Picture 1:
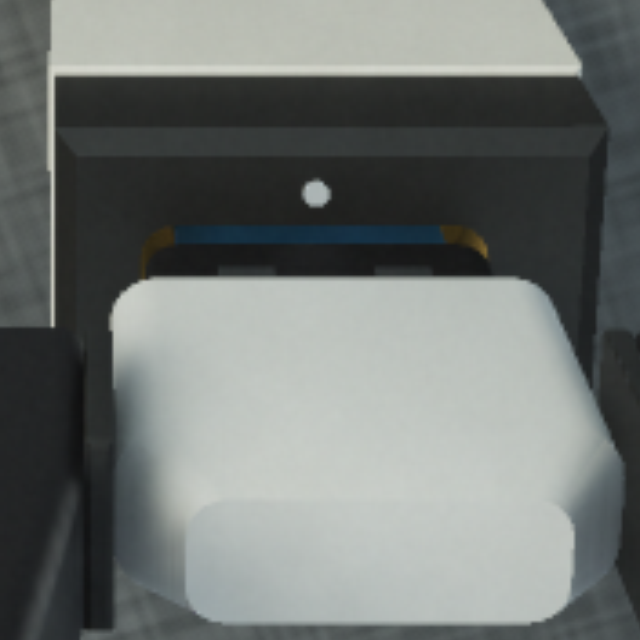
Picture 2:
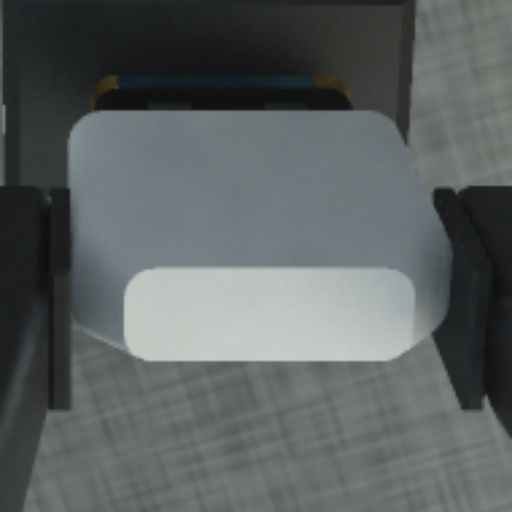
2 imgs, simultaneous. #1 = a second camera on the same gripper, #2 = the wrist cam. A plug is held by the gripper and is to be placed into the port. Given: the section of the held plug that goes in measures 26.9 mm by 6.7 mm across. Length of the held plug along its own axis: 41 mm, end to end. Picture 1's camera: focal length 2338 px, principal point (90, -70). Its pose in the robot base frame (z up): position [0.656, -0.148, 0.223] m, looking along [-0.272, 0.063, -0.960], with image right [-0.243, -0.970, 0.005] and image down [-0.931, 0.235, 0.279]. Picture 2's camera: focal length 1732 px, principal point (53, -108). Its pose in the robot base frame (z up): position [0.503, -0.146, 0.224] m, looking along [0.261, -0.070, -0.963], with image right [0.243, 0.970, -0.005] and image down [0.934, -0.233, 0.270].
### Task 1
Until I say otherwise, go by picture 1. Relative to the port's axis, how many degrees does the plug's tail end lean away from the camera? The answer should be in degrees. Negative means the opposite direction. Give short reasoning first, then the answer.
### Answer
If it were straight, the plug would be seen about 25° from end-on
It's seen about 25° from end-on
Its tail end leans 25 - 25 = 0°
Answer: 0
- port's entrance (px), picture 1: (314, 268)
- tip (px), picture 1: (317, 282)
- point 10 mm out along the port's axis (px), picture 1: (326, 324)
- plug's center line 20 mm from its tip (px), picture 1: (343, 403)
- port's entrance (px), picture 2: (220, 107)
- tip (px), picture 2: (222, 116)
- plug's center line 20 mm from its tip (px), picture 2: (242, 202)
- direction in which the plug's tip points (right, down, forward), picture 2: [0.00, -0.27, 0.96]
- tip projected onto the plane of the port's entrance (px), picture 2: (220, 106)
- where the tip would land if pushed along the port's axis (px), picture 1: (313, 268)
